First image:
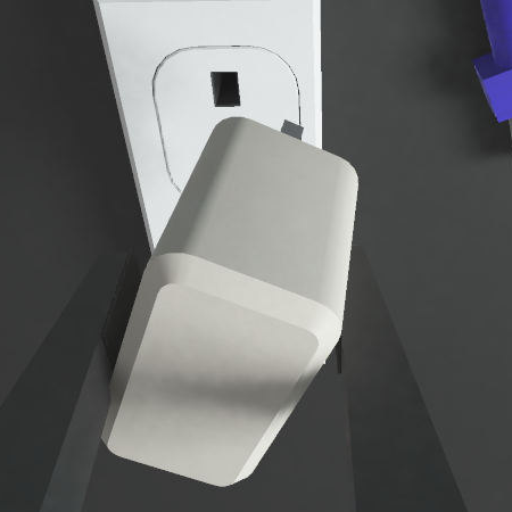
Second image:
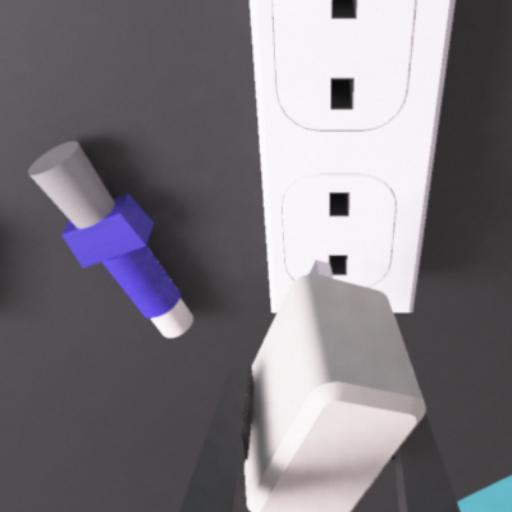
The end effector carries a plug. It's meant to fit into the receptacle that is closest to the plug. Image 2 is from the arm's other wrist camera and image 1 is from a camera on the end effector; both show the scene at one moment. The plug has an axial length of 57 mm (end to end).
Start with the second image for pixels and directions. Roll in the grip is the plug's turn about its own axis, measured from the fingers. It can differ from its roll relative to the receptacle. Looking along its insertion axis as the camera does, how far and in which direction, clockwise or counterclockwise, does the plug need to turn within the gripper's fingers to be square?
It needs to turn 23.2° counterclockwise in the fingers.
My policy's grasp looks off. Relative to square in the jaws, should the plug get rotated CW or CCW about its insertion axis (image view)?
CCW
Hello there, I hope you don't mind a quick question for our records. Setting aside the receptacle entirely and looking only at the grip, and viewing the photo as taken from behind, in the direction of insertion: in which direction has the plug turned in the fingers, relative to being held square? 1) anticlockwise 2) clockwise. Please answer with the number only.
2
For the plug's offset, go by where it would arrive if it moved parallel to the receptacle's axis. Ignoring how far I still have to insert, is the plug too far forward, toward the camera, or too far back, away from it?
It's too far back.
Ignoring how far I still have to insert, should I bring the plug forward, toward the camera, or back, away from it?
I should bring it forward.
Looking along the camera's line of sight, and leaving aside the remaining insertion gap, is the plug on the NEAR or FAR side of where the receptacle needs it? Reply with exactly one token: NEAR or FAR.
FAR
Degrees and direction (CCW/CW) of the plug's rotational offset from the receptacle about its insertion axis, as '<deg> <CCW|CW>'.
23.3 CW
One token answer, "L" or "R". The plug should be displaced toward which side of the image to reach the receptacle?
R
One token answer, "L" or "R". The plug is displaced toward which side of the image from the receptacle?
L
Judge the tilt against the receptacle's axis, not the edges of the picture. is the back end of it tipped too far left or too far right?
right
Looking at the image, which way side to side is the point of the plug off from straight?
Left
